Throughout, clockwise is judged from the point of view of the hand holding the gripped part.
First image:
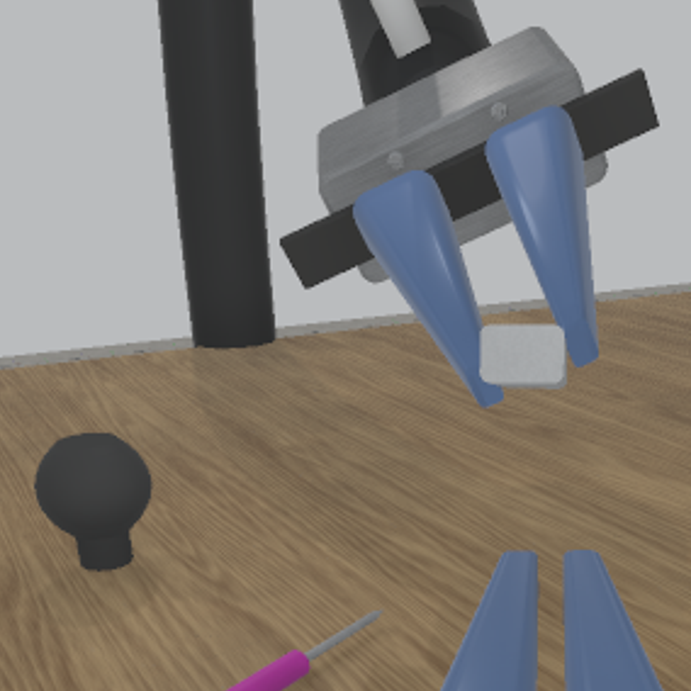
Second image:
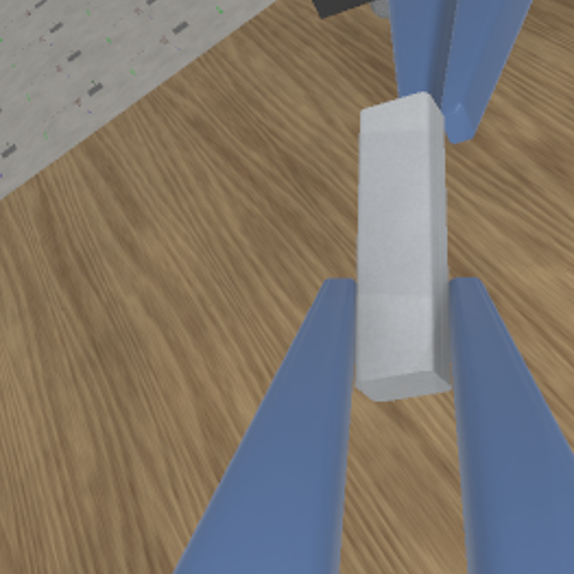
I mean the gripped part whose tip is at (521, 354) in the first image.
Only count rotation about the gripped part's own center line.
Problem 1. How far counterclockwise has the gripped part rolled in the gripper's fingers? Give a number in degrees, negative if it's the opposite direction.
24
